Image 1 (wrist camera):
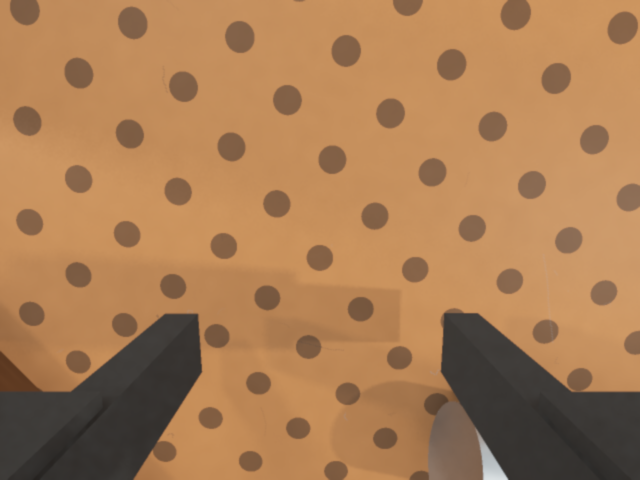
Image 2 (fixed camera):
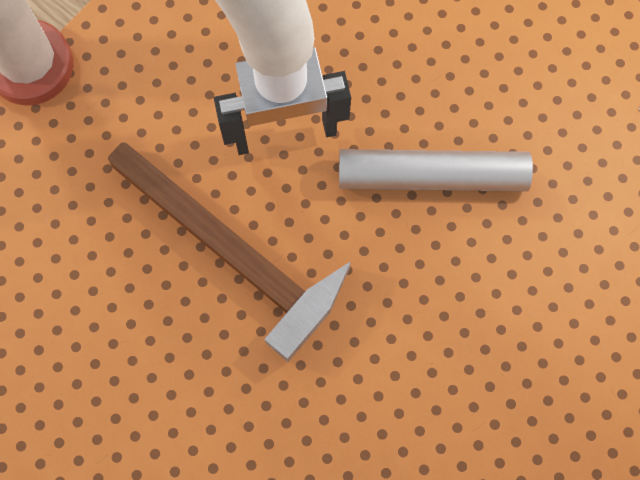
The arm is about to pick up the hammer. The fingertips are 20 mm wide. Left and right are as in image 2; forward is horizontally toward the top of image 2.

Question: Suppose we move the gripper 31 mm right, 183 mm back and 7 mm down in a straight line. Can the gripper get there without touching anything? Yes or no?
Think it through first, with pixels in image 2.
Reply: Path of the gripper's tip: [285, 136] to [316, 316]
Height above the table: 19 mm to 12 mm
After 18 mm, a finger hits the steel rod at [339, 152].
Answer: No
